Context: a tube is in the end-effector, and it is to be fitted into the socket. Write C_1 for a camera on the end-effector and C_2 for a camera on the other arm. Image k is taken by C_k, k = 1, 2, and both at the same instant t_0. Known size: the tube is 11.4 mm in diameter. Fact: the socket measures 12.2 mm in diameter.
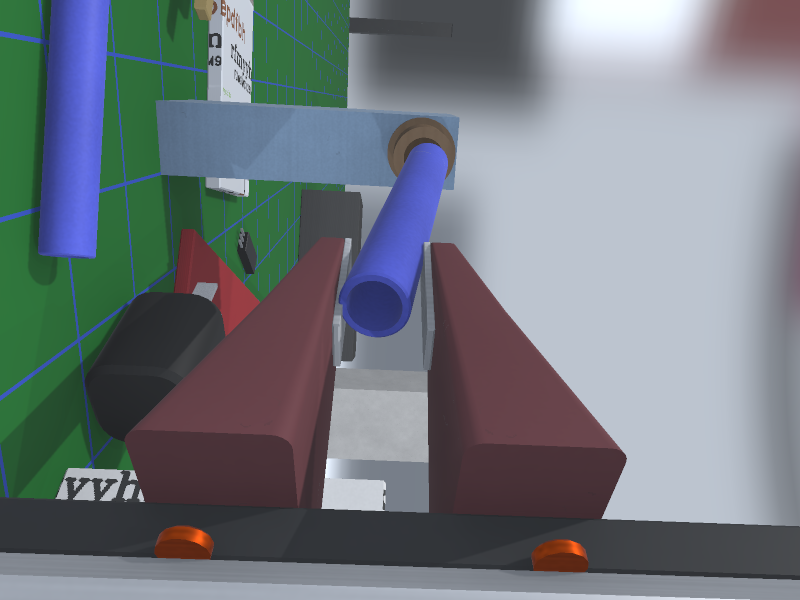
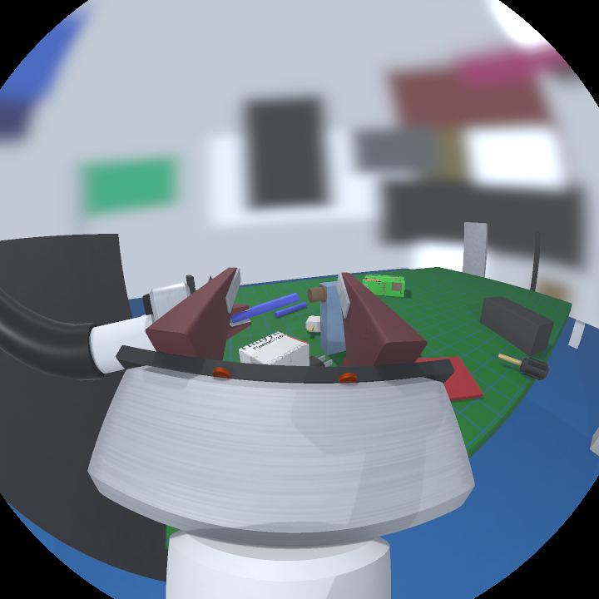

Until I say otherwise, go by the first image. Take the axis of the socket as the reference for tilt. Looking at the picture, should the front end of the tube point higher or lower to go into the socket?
lower
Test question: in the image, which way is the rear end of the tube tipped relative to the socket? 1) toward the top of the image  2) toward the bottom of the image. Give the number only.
2
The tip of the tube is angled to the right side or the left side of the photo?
It is angled to the right side.
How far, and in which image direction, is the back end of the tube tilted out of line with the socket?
8° to the left
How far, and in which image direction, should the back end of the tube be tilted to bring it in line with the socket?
8° to the right
